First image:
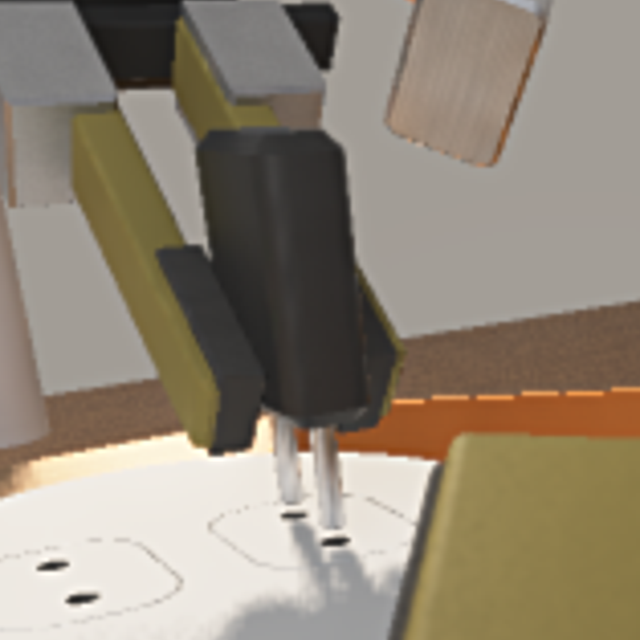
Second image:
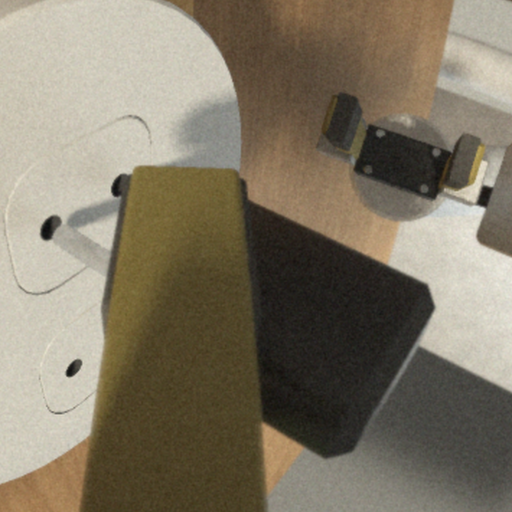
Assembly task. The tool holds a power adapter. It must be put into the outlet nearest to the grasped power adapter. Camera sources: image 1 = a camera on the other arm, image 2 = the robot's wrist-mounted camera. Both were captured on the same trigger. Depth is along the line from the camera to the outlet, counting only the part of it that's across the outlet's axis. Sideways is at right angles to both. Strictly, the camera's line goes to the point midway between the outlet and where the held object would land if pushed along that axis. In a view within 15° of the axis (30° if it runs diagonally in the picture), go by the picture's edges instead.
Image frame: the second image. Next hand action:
It's lined up and straight, so slide it straight in.
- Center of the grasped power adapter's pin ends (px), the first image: [312, 514]
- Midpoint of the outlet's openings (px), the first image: [314, 528]
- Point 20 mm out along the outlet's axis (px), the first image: [300, 418]
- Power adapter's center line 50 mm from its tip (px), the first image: [276, 221]
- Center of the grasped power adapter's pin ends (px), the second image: [95, 210]
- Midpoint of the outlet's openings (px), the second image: [87, 205]
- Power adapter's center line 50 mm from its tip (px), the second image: [321, 336]
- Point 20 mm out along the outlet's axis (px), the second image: [163, 249]
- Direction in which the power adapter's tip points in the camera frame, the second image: [-0.78, -0.38, 0.50]
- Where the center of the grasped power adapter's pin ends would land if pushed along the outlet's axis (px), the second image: [87, 205]
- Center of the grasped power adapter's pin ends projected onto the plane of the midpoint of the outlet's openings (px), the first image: [314, 528]
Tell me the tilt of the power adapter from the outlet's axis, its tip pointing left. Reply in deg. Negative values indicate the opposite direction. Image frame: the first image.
0
